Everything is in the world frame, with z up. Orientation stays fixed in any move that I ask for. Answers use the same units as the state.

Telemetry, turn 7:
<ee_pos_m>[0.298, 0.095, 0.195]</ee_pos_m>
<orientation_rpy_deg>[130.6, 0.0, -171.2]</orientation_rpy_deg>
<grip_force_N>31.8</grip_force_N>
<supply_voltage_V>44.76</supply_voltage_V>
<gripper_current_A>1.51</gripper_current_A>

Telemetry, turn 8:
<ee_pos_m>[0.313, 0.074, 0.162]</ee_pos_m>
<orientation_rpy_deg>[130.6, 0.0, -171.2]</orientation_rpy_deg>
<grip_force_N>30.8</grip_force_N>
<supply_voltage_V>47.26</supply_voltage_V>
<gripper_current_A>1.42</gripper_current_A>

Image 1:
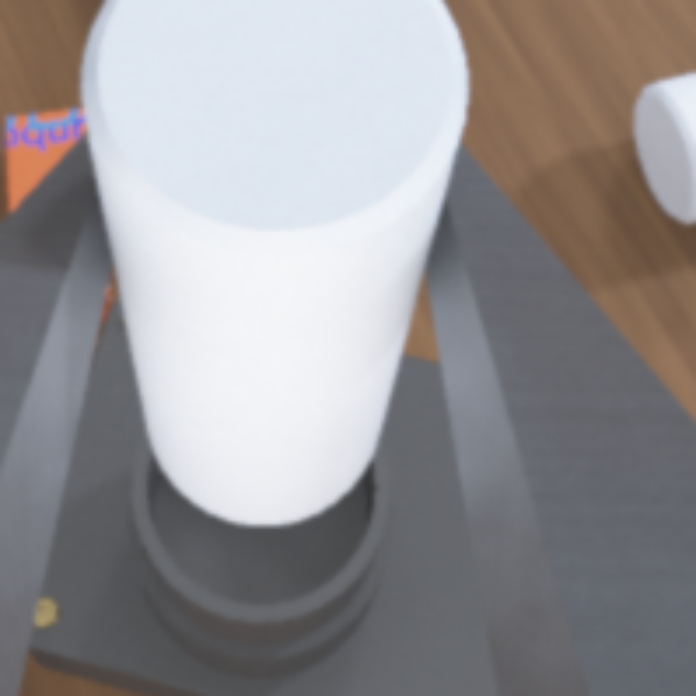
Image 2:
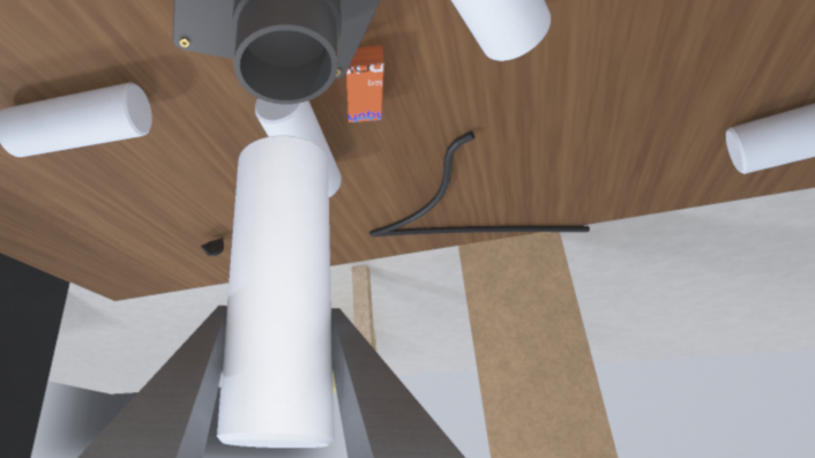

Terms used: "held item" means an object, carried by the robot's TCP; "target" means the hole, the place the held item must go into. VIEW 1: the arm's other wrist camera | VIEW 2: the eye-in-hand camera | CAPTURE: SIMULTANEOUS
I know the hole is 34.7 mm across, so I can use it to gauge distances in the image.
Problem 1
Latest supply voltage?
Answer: 47.26 V
